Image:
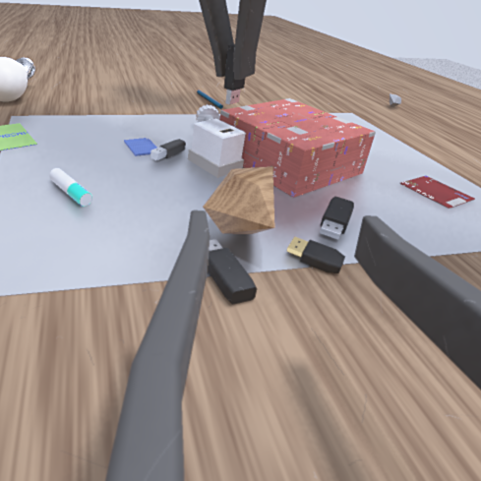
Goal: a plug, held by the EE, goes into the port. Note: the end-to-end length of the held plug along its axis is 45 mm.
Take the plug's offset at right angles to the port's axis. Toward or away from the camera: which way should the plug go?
Toward the camera

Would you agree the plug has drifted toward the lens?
No
